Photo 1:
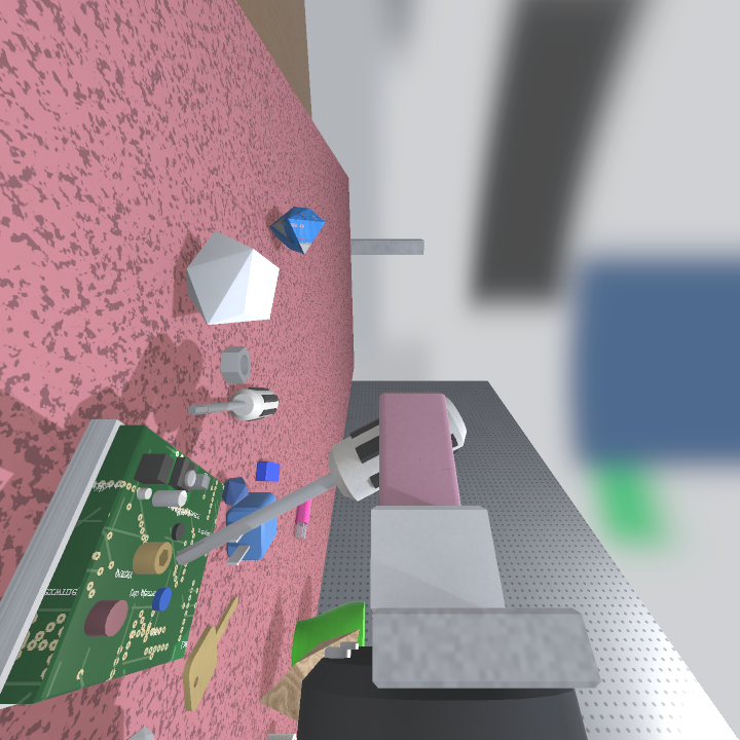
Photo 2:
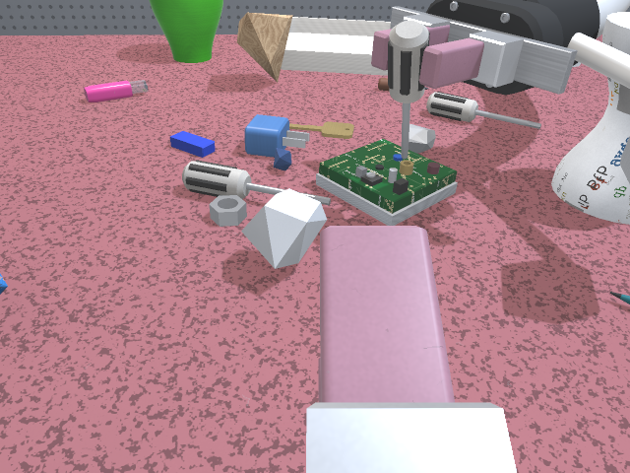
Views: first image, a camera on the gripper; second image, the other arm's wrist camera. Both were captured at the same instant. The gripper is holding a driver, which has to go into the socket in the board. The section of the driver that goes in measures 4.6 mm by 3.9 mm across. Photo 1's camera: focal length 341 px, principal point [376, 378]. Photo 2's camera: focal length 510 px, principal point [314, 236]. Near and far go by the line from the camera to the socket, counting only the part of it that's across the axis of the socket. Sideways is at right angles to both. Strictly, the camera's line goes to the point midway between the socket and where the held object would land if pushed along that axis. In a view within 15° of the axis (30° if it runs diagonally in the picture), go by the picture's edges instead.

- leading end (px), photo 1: [179, 558]
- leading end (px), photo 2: [404, 156]

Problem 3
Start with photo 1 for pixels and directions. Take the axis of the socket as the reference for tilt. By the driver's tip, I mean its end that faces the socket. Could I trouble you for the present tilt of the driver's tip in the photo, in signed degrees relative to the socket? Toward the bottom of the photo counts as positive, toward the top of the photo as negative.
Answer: +25°

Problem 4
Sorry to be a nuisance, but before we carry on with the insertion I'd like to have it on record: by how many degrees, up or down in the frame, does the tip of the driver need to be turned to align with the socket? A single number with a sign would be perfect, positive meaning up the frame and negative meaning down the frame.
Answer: +25°
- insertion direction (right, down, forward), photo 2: [-0.03, 0.82, 0.57]
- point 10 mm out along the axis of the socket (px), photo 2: [409, 149]
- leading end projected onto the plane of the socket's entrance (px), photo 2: [403, 161]
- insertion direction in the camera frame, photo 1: [-1.00, 0.00, 0.00]
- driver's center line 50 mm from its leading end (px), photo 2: [406, 100]
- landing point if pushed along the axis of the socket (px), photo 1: [168, 558]
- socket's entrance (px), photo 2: [407, 163]

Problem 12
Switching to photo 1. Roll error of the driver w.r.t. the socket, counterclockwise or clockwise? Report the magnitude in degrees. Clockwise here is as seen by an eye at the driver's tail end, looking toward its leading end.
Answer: Hard to tell from this view: somewhere between 26° clockwise and 3° counterclockwise. I'd look again from closer, or from another side.
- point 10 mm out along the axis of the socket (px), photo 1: [196, 557]

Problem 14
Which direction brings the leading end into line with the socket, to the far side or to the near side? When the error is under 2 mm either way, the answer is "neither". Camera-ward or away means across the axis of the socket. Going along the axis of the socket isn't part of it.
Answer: near side

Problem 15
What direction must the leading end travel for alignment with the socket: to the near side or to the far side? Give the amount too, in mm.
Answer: near side, 3 mm

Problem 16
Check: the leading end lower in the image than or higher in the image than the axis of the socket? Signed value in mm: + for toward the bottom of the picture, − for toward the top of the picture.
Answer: 0
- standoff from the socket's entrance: 4 mm
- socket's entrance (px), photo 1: [163, 557]
